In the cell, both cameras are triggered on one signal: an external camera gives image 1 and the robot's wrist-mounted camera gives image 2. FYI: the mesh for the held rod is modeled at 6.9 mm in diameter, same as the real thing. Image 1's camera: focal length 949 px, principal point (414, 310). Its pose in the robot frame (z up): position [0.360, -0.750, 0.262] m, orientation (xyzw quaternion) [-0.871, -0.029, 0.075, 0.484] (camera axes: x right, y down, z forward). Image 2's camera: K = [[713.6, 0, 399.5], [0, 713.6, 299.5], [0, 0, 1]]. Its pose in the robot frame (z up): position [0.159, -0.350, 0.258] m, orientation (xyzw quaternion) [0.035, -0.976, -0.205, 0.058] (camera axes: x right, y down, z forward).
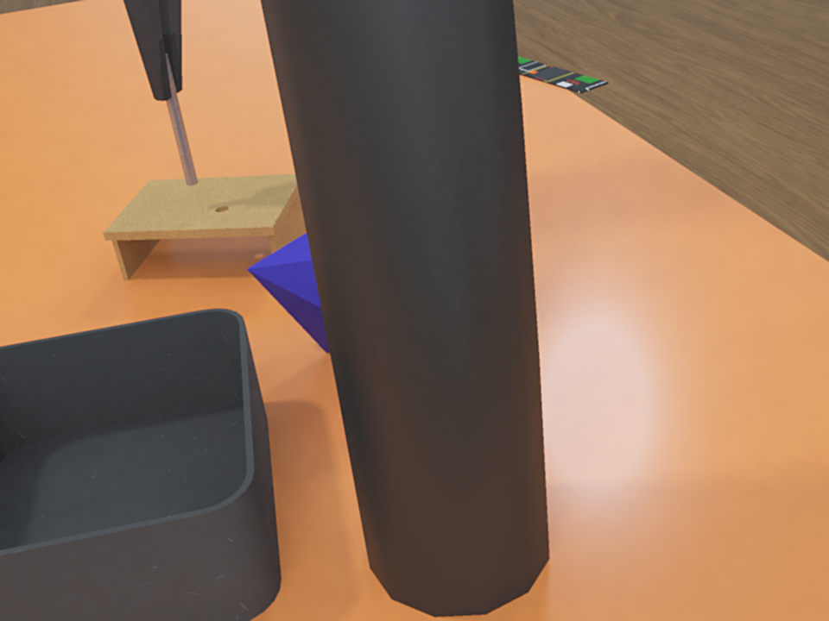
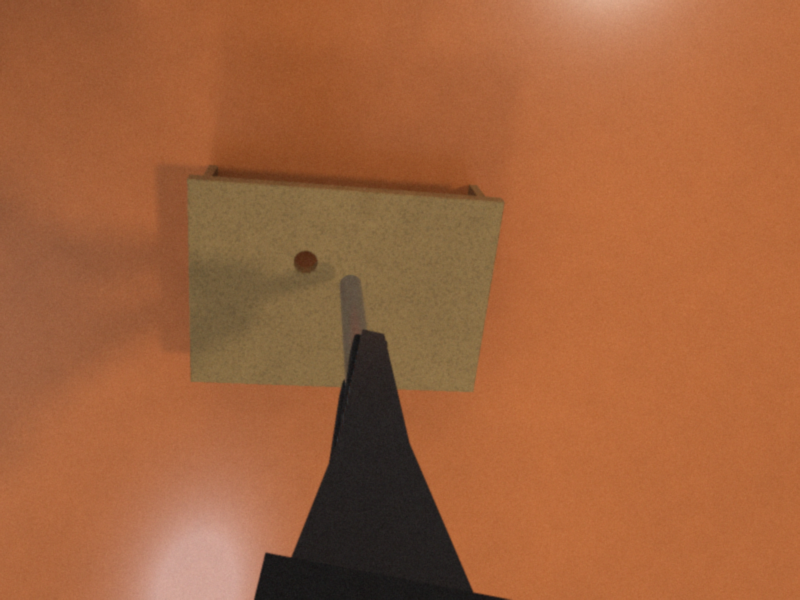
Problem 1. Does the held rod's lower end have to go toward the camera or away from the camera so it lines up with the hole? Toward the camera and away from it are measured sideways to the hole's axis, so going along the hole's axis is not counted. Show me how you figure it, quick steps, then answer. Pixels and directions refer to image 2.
Image 2: tip at (350, 284), hole at (305, 262)
Image 1: tip at (192, 183), hole at (221, 208)
Let g be the gap along the axis, d the offset away from image 2's camera, and s the offset to the right in image 2
s ≈ 14.2 mm
In image 2 it looks 6.1 mm out along the axis: 0.36 g + 0.93 d - 0.08 s = 6.1
In image 1 it looks 17.8 mm out along the axis: 0.92 g + 0.38 d + 0.13 s = 17.8
Solving: g = 16.8 mm, d = 1.3 mm
Answer: Toward

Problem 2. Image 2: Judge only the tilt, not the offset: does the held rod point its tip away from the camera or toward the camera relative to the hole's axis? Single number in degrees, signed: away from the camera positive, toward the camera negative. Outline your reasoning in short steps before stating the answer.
If it were straight, the held rod would be seen about 23° from end-on
It's seen about 23° from end-on
Its tail end leans 23 - 23 = 0°
Answer: 0

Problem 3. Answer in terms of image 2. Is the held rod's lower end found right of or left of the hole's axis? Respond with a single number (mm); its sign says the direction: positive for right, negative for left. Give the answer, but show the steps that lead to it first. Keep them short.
Tip at (350, 284), hole at (305, 262)
Gap along the axis ≈ 17.0 mm
Pushed straight in, it lands at (348, 265)
Its miss has a component of 42.9 px right
Scale that way ≈ 3.01 px/mm
Offset = 42.9 / 3.01 = 14.3 mm
Answer: 14.3
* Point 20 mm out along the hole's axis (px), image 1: (214, 177)
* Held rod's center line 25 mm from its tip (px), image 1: (182, 142)
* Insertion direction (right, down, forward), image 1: [0.10, 0.85, 0.52]
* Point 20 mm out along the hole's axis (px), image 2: (304, 285)
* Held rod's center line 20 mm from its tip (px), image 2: (353, 311)
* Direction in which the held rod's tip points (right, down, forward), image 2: [-0.10, -0.40, 0.91]
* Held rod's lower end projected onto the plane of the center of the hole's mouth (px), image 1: (198, 209)
